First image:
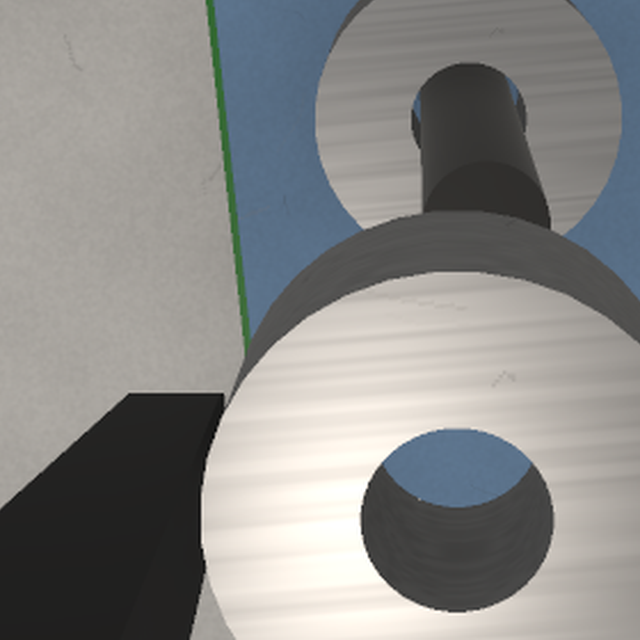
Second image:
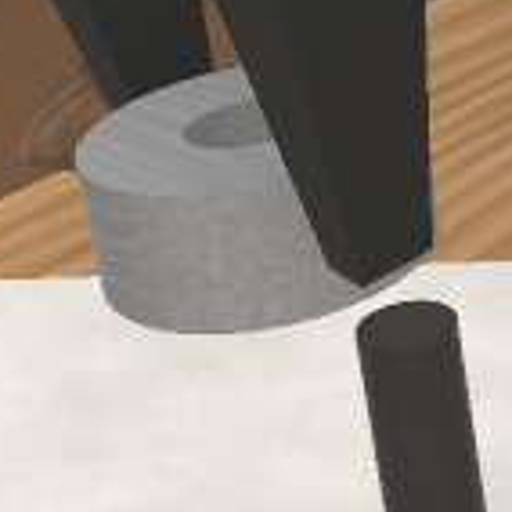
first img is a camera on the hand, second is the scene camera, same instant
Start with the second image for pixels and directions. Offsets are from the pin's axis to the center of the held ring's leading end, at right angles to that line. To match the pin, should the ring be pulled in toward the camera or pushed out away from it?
Pushed out
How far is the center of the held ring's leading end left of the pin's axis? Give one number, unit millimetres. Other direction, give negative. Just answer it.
+11.9
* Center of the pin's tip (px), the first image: [486, 224]
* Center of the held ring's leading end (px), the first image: [457, 426]
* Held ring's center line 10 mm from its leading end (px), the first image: [457, 491]
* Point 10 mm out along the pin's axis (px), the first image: [493, 263]
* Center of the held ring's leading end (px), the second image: [272, 254]
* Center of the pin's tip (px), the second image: [406, 325]
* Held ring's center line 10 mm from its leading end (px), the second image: [254, 160]
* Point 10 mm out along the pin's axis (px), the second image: [391, 235]
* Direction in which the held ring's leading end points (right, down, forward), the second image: [0.14, 0.95, 0.29]
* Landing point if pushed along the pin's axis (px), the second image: [291, 360]
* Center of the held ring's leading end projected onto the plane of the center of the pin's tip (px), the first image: [452, 365]
